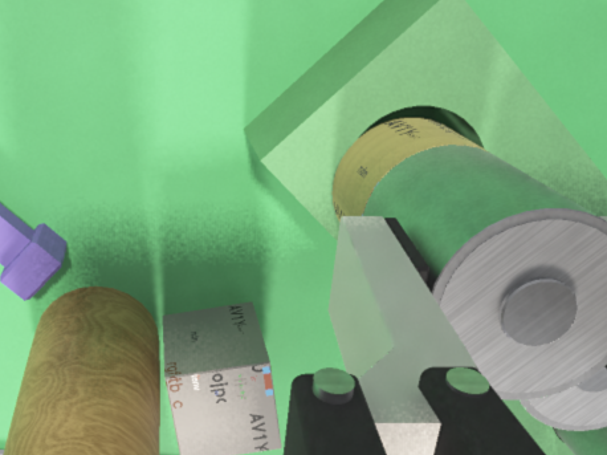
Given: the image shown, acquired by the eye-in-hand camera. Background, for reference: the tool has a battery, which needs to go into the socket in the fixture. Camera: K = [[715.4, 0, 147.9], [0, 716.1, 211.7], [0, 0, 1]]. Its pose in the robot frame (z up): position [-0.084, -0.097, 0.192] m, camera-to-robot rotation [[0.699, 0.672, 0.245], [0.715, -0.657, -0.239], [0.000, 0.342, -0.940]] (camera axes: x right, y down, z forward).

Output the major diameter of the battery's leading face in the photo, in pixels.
147

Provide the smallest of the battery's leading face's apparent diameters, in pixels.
128

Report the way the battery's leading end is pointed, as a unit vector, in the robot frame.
[0.00, 0.00, -1.00]

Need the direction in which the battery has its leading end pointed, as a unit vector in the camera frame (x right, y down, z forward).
[0.00, -0.34, 0.94]

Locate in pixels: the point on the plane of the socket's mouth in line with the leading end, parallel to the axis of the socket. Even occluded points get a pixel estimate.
(400,185)

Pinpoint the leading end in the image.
(402,187)

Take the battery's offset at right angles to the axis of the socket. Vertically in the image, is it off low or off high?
Low

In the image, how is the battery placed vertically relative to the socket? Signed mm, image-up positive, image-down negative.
-2.1 mm

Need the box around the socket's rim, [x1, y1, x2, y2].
[341, 106, 486, 242]

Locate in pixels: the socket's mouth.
(413,176)

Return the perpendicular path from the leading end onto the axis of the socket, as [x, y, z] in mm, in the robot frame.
[0.5, 3.5, 0.0]

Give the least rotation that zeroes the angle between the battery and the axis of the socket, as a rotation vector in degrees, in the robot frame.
[0, 0, 0]

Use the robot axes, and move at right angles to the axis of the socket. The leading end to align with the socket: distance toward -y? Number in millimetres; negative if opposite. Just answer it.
-3.5

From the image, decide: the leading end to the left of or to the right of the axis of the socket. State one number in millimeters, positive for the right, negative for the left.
-2.8

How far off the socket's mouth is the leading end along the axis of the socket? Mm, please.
1.5 mm

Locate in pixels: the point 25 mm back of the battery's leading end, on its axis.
(444,225)
